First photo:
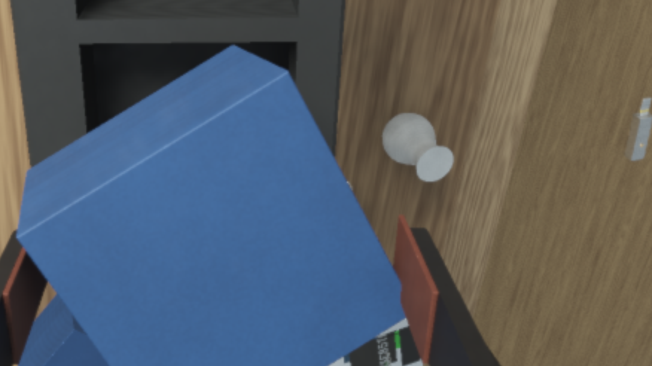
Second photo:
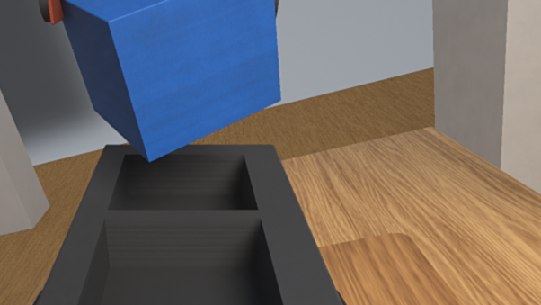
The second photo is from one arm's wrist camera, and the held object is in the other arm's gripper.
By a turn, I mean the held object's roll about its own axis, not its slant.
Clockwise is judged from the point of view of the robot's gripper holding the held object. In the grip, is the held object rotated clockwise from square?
no
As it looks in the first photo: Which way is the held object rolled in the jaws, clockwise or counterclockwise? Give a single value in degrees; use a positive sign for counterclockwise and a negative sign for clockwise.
29
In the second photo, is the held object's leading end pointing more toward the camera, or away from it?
away
